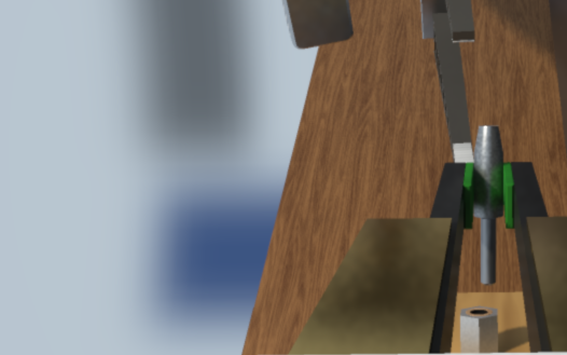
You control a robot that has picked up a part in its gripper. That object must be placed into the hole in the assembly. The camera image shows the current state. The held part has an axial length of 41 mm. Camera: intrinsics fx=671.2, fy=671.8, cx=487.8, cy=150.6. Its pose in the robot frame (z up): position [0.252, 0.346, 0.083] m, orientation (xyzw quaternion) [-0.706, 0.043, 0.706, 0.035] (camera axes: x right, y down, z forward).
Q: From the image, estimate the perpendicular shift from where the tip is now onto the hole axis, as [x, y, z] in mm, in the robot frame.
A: [-0.6, 0.1, 2.5]
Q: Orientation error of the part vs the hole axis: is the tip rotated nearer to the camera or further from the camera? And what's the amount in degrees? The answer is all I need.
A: 2° further
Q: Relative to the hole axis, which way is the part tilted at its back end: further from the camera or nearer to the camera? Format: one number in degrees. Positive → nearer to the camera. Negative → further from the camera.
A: 2
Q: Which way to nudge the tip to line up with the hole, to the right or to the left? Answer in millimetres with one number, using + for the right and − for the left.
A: -2.5
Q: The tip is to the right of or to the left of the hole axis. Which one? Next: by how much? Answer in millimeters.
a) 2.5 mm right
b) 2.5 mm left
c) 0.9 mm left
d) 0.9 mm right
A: a
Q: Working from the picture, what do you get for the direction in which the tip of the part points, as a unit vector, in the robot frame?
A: [-0.20, -0.98, 0.01]
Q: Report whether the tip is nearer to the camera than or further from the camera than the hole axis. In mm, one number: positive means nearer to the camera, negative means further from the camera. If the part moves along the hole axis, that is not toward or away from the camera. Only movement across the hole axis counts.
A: 0.7
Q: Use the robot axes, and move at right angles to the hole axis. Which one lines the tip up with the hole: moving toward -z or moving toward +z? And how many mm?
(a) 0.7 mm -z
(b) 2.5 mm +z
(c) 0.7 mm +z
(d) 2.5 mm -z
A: b
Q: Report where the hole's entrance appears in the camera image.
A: (479, 312)
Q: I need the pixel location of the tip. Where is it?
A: (488, 284)
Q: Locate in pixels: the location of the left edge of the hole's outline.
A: (469, 312)
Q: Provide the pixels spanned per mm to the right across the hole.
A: 3.8
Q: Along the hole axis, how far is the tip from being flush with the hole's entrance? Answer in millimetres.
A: 7.6 mm
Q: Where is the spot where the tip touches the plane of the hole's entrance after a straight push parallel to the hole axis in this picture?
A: (488, 312)
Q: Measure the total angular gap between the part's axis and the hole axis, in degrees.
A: 2
